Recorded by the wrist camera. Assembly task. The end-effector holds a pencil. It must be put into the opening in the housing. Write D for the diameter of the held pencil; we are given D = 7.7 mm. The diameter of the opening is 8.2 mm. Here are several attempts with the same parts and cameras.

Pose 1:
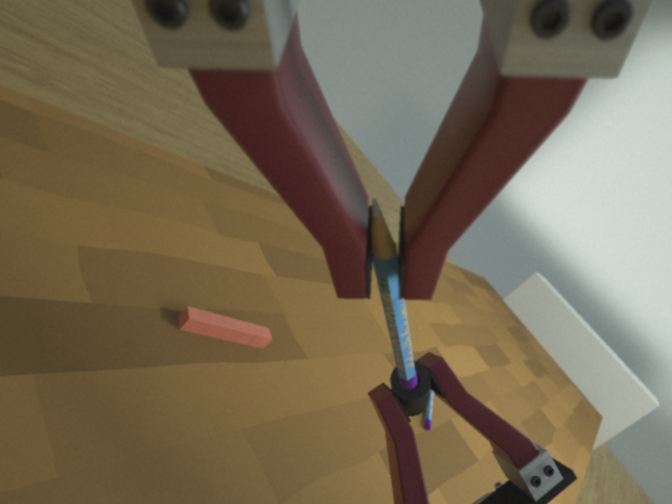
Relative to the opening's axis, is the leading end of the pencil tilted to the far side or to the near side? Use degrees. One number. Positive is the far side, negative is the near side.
-6
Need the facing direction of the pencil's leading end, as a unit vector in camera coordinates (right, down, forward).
[0.11, 0.58, 0.81]

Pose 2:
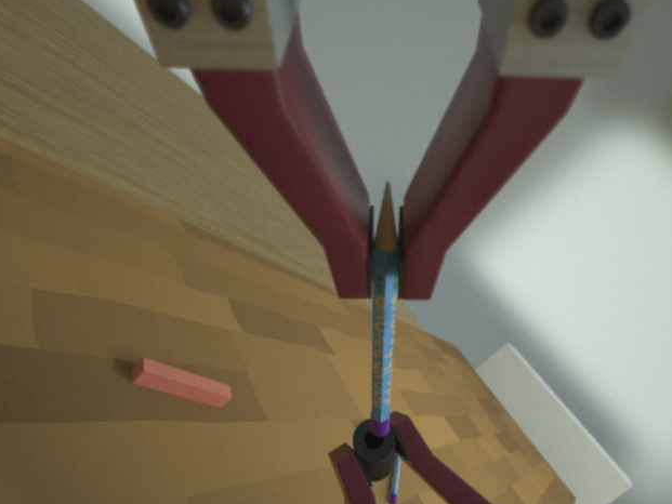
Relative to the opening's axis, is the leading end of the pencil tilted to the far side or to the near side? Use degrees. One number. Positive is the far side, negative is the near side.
-11
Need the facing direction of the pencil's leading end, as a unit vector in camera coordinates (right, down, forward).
[-0.03, 0.76, 0.64]

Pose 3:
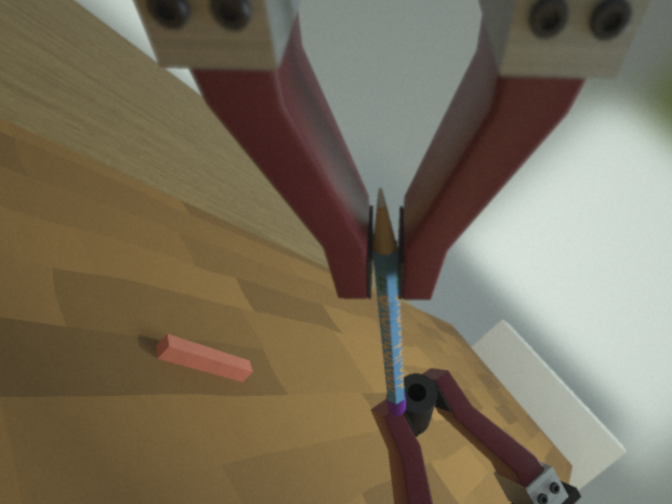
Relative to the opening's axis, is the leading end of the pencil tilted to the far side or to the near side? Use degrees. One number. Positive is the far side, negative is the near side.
-6
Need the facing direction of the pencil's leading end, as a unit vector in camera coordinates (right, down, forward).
[0.05, 0.69, 0.72]

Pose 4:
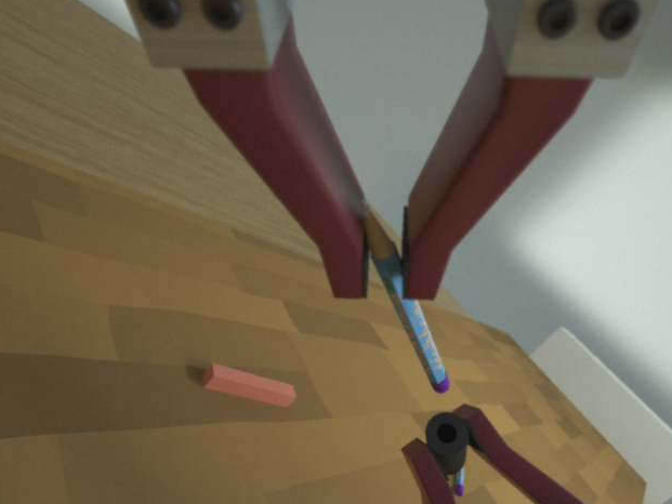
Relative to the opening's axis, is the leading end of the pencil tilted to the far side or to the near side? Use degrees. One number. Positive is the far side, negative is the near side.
1
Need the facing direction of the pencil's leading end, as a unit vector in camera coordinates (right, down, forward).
[0.26, 0.59, 0.77]

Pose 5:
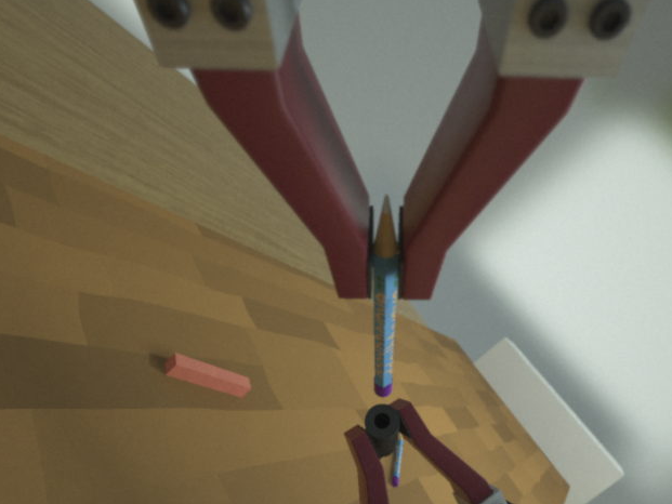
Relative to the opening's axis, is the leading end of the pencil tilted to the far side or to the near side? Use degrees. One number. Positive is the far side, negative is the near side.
0
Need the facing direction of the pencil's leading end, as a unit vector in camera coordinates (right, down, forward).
[-0.02, 0.61, 0.79]

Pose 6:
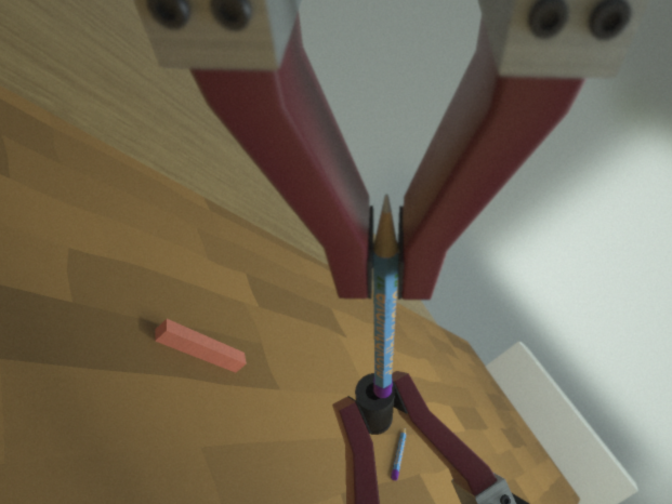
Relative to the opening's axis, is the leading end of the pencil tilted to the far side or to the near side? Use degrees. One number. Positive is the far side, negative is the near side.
0
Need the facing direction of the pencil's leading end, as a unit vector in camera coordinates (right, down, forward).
[-0.02, 0.62, 0.79]

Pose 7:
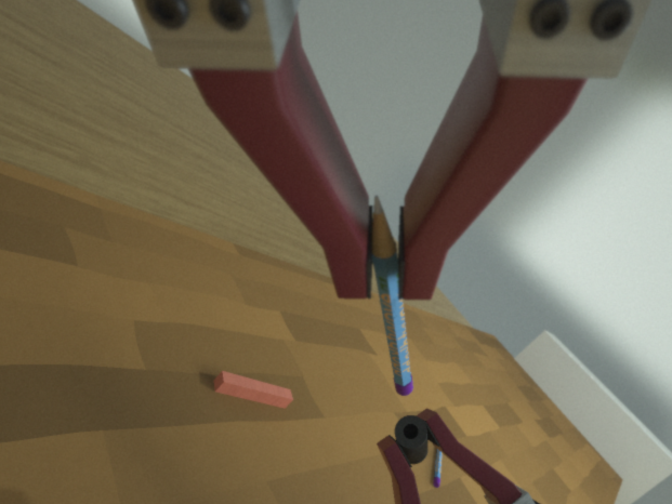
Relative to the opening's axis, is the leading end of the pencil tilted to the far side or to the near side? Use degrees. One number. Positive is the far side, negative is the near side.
0
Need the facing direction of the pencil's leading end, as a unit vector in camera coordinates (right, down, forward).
[0.08, 0.61, 0.79]

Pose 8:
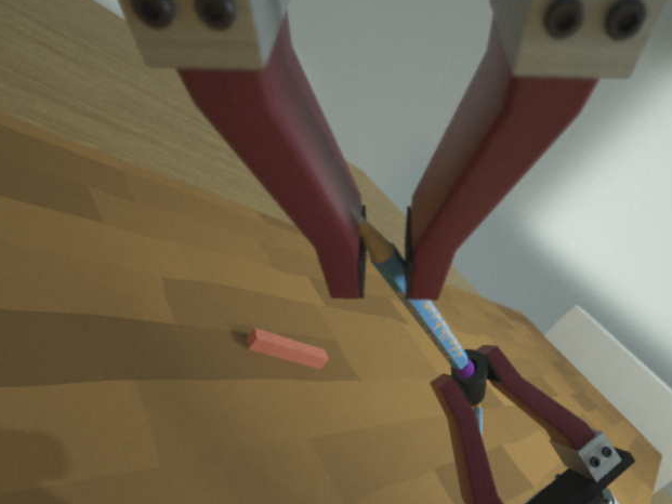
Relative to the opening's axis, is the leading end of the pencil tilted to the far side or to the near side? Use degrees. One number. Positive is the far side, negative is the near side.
4
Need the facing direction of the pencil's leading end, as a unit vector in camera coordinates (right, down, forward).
[0.38, 0.51, 0.77]
